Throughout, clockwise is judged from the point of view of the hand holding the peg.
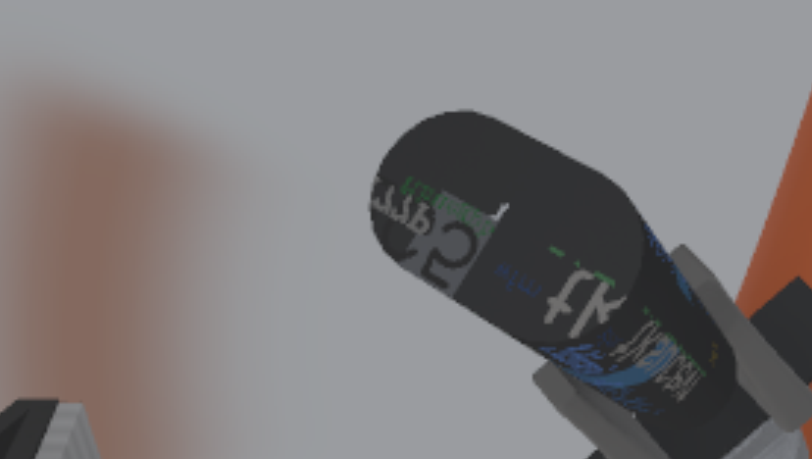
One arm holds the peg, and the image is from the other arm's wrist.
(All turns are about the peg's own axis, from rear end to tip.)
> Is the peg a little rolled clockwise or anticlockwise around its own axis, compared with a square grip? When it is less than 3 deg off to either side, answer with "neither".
Clockwise

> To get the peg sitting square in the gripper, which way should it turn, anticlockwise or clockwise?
Anticlockwise
